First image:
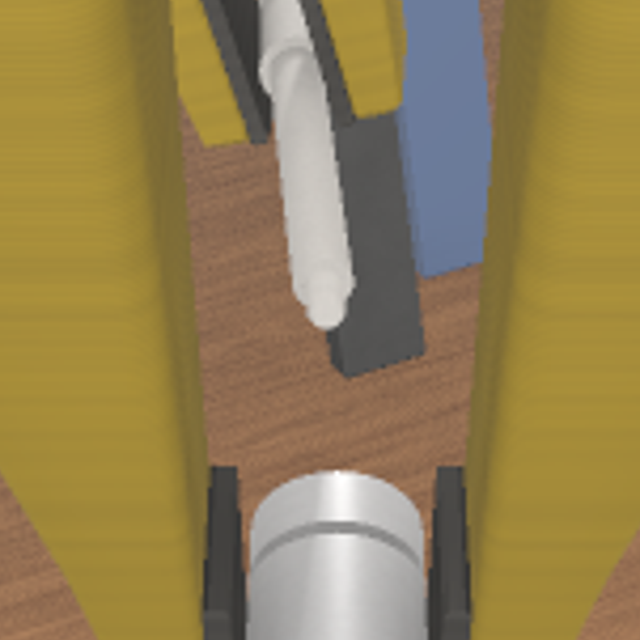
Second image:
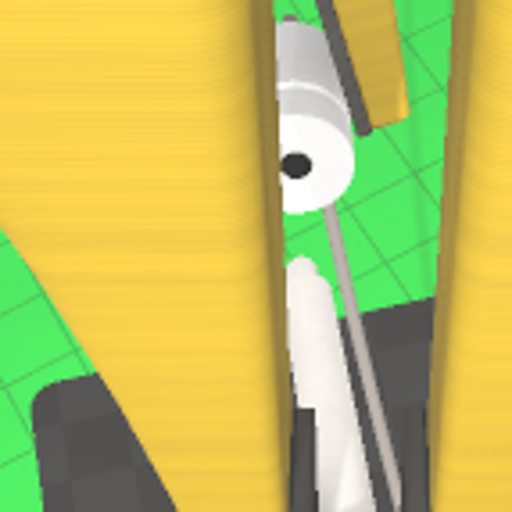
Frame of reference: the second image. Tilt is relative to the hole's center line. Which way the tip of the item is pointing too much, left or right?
It points too much to the left.
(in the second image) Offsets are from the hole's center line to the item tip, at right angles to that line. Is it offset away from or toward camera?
Toward
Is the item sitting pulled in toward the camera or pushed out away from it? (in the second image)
Pulled in toward the camera, 4.6 mm.
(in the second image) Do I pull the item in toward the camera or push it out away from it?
Push it out away from the camera, 4.6 mm.
